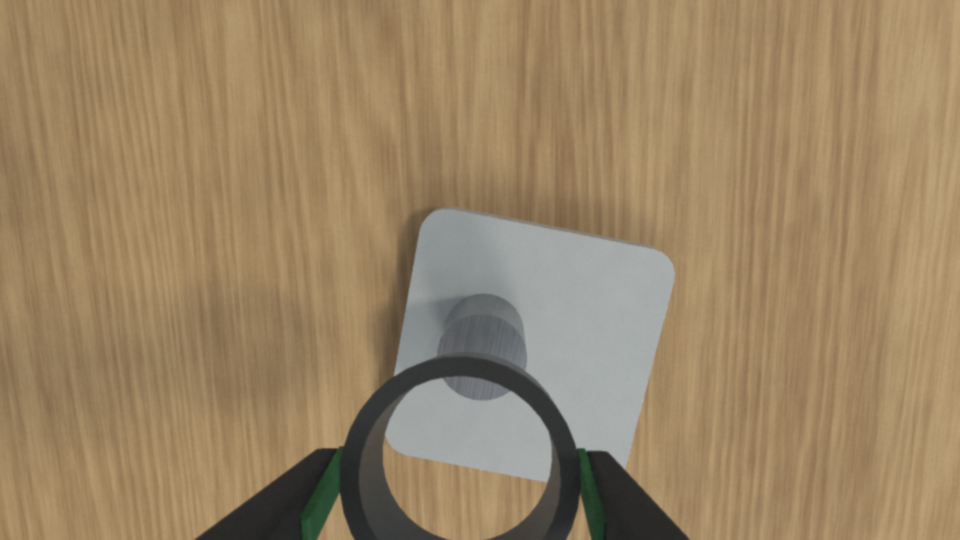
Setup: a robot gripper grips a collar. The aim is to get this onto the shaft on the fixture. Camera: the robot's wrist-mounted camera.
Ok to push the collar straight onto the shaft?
Not yet. Swing the collar's rear end 2° to the right and 16° away from the viewer, pivoting on its leading end. Then guide it straight on.
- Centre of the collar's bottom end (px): x=466, y=454
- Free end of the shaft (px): x=481, y=358
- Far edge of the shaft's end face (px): x=477, y=400
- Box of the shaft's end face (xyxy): [436, 314, 526, 400]
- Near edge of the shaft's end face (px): x=486, y=314
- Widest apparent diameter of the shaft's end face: 90 px
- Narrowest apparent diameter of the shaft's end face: 85 px
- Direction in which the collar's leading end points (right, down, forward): [0.04, 0.09, 1.00]
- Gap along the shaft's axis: 52 mm
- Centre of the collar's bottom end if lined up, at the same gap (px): x=473, y=454
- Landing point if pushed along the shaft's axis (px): x=477, y=358
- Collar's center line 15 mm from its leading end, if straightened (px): x=461, y=499
